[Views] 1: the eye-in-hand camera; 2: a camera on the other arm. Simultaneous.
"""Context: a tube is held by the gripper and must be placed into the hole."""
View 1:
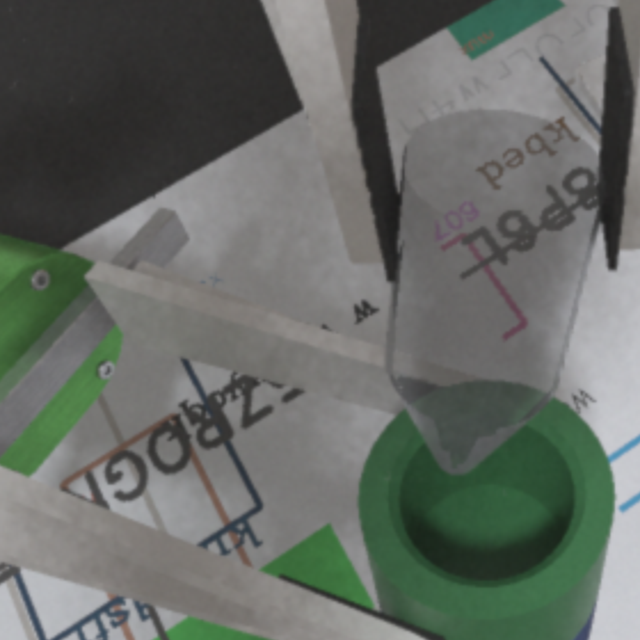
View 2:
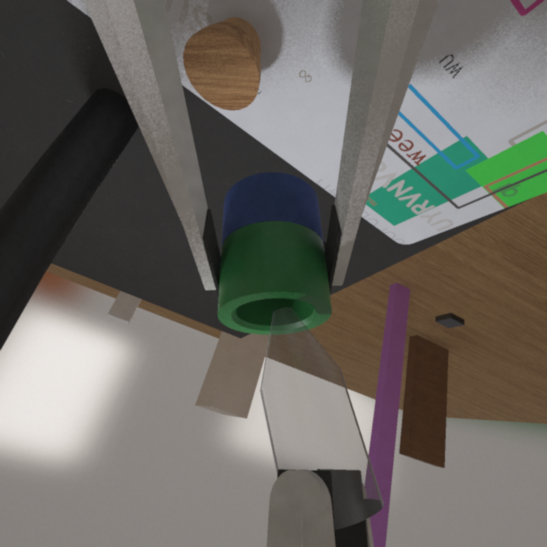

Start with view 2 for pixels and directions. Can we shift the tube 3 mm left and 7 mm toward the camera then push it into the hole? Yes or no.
No. That move goes the wrong way. Swing the tube's back end 11° left and 3° toward the camera, pivoting on its tip. Move the tube 3 mm left and 7 mm away from the camera. Then guide it straight in.
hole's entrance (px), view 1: (487, 489)
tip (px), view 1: (456, 458)
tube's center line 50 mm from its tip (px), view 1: (493, 247)
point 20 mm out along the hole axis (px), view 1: (486, 432)
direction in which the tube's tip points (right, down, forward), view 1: [-0.15, 0.77, 0.62]
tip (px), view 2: (282, 311)
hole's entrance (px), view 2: (275, 316)
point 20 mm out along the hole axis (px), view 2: (276, 367)
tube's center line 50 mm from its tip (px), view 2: (321, 458)
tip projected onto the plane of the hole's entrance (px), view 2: (282, 309)
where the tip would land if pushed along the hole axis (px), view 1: (456, 460)

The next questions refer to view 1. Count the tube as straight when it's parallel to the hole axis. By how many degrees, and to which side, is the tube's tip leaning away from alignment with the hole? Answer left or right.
8 degrees, left

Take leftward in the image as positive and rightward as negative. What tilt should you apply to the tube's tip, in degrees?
-8°
